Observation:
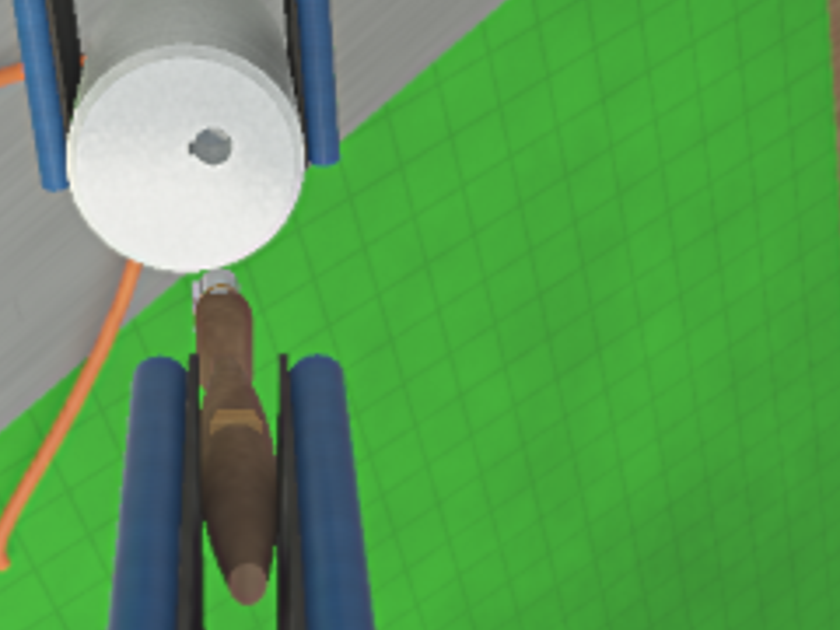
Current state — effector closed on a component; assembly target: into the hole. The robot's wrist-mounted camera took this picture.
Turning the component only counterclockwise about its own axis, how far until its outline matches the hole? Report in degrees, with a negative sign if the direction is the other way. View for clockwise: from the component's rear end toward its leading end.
+5
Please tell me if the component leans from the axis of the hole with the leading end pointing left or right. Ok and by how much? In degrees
left, 1°
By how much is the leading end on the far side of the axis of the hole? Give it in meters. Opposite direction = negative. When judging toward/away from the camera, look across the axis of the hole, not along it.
+0.0040
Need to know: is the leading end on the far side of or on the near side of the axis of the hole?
far side
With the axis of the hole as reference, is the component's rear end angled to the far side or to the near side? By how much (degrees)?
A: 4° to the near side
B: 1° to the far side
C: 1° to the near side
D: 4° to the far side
A
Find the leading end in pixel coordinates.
[218, 286]
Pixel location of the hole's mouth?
[212, 146]
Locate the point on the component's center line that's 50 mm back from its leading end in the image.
[246, 566]
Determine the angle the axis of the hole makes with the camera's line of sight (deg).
18°
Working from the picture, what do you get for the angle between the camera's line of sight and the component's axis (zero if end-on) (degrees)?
20°
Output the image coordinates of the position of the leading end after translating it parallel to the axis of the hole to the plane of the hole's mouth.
[215, 183]
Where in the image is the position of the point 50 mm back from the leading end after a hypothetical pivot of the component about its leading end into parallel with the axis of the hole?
[229, 612]
